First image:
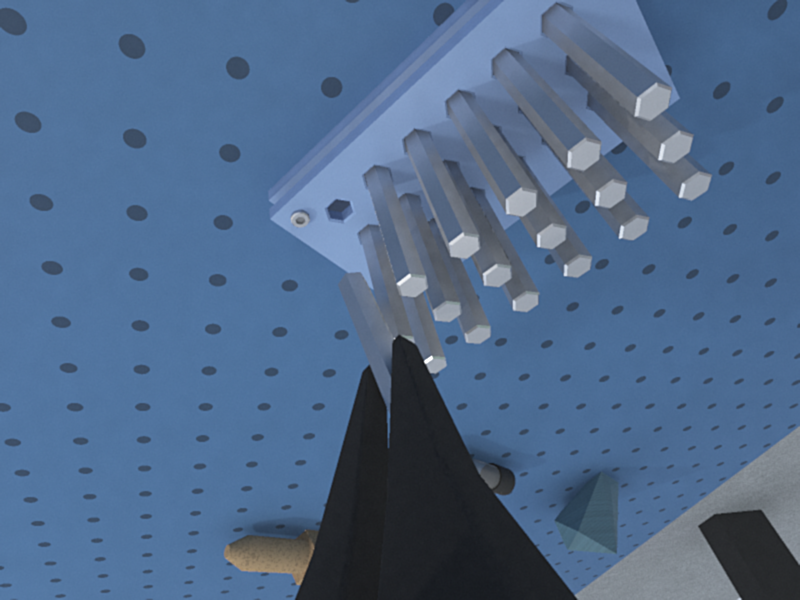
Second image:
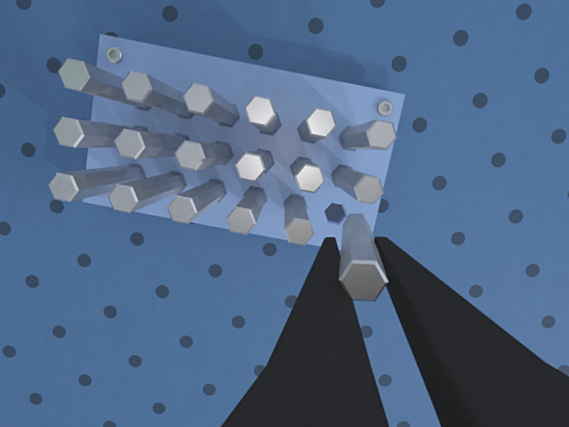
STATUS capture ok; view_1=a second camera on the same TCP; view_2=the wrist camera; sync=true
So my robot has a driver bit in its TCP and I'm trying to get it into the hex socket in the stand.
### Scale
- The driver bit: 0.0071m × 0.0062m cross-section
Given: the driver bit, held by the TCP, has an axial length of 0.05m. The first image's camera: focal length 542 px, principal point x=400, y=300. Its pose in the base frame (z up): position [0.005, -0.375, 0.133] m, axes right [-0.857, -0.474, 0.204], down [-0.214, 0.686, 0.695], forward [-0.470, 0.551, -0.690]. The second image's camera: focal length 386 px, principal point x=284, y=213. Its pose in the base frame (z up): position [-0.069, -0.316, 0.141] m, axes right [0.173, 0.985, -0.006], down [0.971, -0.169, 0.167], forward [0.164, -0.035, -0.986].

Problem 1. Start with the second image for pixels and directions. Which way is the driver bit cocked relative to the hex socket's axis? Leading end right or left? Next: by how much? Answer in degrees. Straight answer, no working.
Right, 9 degrees

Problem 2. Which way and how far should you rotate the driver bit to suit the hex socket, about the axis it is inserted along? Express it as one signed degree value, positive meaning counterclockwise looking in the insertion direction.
-11°

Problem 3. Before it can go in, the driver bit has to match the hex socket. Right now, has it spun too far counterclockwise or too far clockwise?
counterclockwise

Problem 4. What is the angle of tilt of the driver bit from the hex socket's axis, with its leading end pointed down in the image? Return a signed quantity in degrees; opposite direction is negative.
2

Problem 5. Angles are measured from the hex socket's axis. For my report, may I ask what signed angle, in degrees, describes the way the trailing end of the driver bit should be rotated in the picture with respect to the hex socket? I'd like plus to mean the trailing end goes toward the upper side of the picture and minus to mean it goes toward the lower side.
-2°

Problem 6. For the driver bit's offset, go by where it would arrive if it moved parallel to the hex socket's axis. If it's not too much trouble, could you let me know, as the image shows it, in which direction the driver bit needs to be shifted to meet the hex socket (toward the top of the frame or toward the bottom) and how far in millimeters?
Toward the bottom of the frame, 1.1 mm

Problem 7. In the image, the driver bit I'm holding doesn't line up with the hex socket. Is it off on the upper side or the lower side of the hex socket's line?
upper
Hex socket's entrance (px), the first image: x=340, y=211
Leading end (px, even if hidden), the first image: x=351, y=282
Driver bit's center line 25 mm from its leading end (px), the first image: x=382, y=352
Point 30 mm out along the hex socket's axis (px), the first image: x=357, y=287
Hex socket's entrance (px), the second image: x=335, y=213
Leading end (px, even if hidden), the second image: x=355, y=224
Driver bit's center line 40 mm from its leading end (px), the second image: x=361, y=263
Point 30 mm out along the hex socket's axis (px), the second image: x=349, y=232
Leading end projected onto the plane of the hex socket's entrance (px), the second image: x=342, y=209
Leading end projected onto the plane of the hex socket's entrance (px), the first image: x=338, y=219

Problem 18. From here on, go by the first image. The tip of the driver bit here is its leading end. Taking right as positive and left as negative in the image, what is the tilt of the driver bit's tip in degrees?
-7°
